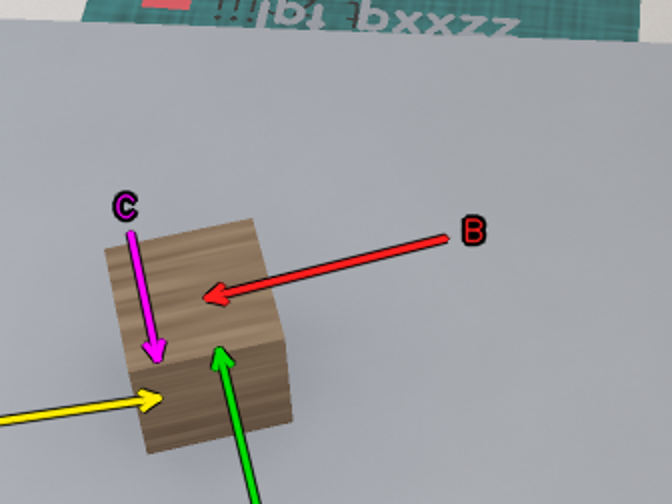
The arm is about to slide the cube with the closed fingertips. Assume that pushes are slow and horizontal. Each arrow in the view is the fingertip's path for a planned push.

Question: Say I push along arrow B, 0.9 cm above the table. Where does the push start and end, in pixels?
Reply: From [445, 238] to [207, 297]

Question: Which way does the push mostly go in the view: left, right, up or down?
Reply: left

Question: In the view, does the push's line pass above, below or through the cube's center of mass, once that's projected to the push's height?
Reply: Above it

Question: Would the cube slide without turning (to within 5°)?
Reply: No.
